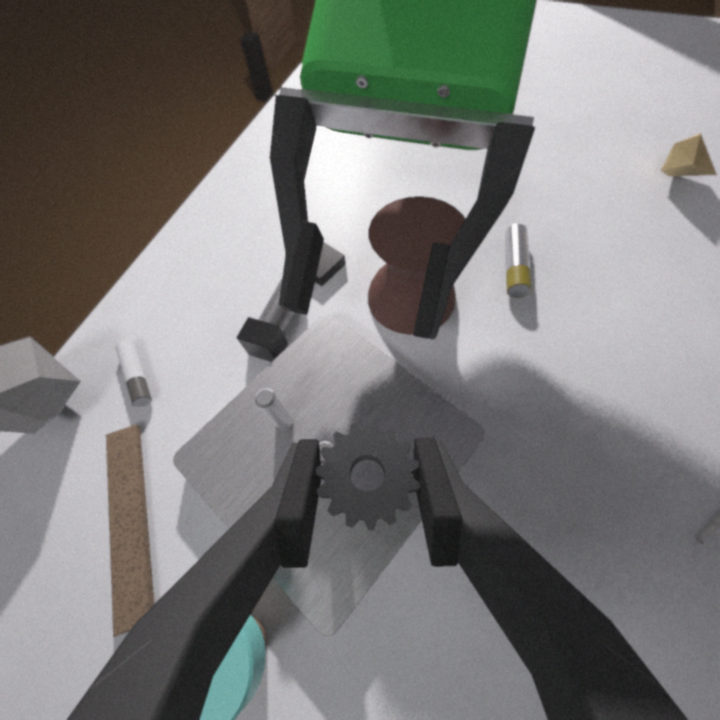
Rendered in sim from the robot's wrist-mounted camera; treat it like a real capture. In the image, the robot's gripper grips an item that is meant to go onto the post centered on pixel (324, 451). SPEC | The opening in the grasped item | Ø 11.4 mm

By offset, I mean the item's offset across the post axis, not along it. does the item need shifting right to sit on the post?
no
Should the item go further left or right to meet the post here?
left
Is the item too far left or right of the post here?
right
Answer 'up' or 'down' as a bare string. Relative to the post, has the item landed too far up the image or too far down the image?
down
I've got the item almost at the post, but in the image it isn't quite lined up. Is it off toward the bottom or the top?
bottom
